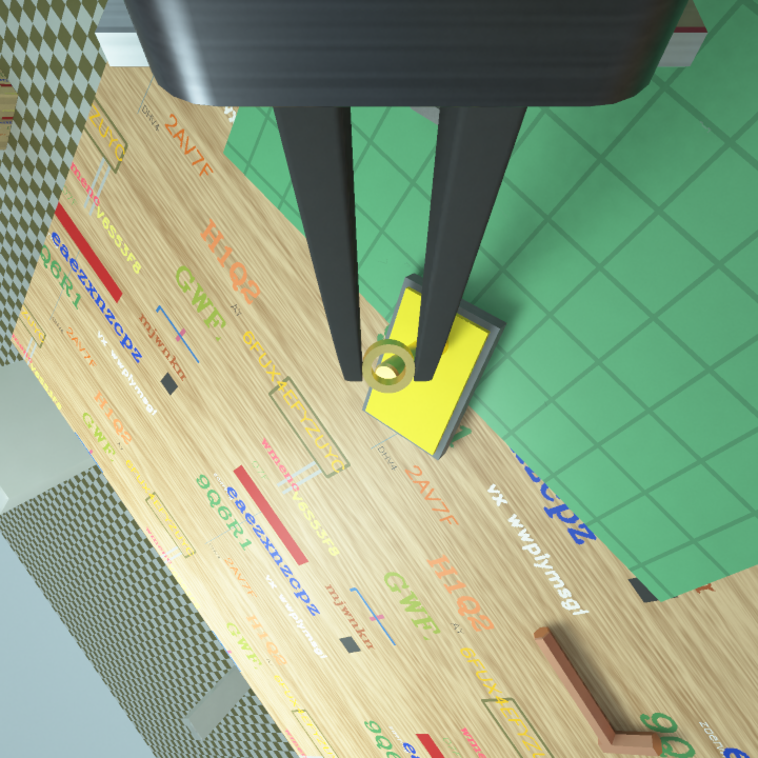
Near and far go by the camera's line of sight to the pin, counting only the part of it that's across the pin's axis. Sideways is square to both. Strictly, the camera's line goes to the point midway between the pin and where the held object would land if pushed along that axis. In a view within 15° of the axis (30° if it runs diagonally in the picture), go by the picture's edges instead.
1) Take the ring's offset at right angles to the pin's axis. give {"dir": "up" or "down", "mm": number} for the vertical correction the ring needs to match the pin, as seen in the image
{"dir": "down", "mm": 4.0}

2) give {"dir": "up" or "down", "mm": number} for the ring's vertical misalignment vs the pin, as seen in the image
{"dir": "up", "mm": 4.0}

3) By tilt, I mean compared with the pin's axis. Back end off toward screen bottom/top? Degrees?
Toward screen bottom, 19°

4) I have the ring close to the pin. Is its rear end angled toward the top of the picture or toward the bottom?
Bottom

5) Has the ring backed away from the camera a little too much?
No

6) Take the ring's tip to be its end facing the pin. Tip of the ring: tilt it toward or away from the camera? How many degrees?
Toward, 27°

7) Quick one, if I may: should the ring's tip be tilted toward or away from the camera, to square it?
Toward
